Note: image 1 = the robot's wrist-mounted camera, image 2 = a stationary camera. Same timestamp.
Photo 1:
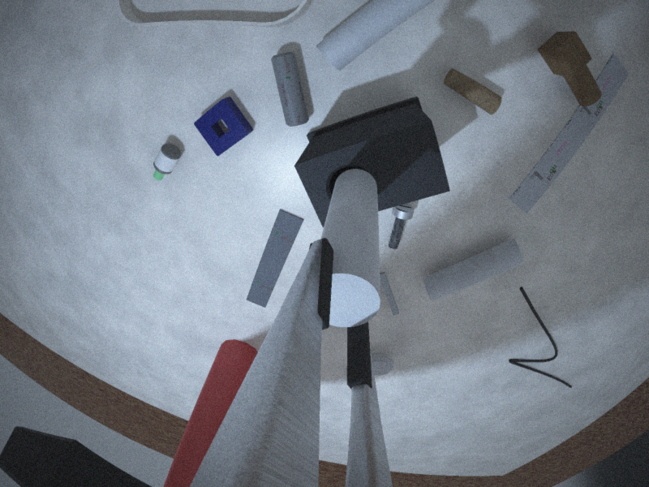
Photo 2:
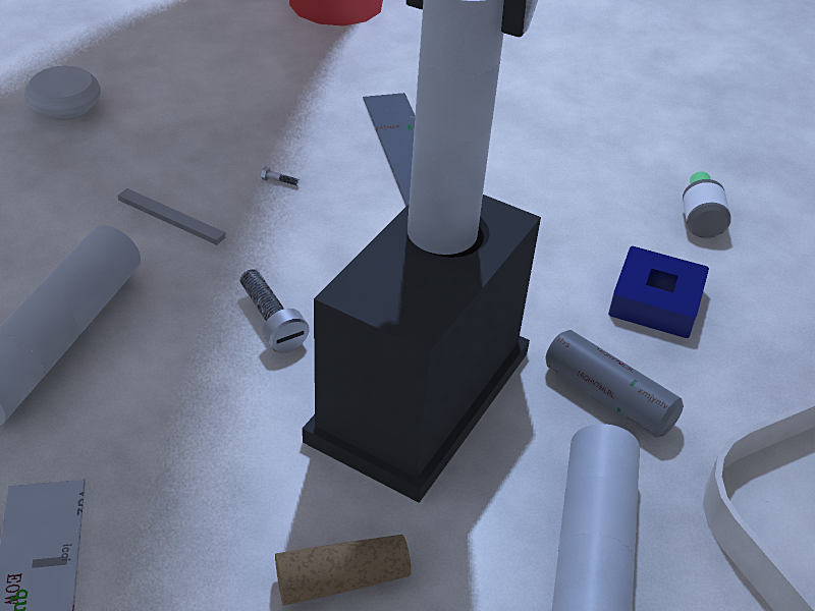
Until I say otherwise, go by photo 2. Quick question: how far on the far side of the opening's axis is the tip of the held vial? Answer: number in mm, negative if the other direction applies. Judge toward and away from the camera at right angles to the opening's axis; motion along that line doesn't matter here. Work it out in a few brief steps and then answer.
Photo 2: leading end at [442, 233], opening at [448, 230]
Photo 1: leading end at [355, 188], opening at [350, 188]
Let g be the gap along the axis, d the offset away from photo 2's camera, and s the offset to the right in photo 2
s ≈ -2.4 mm
In photo 2 it looks -1.4 mm out along the axis: 0.78 g + 0.63 d = -1.4
In photo 1 it looks 3.3 mm across the axis (right is positive): -0.6 d - 0.8 s = 3.3
Solving: g = 0.1 mm, d = -2.3 mm
Answer: -2.3
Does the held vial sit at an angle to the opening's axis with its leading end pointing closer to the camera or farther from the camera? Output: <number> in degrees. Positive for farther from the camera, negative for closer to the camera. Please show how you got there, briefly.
Leading end at [442, 233]
50 mm back along its center line: [453, 122]
If it were straight, that would be at [453, 122]
The difference has a component of 0.0 px farther from the camera
At about 1.6 px/mm, that's 0.0 / 1.6 = 0.0 mm
Its back end leans asin(0.0 / 50) = 0° that way
Answer: 0
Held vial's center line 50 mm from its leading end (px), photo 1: [351, 228]
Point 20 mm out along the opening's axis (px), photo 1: [348, 201]
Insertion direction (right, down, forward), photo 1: [0.13, -0.55, 0.83]
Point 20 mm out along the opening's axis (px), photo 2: [453, 188]
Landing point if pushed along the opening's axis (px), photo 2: [442, 233]
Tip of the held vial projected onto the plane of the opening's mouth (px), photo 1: [355, 188]
